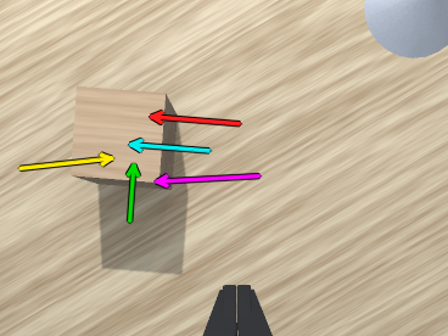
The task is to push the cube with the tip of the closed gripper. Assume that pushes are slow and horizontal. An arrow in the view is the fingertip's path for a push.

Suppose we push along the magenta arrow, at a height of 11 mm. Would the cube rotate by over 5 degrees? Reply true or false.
true
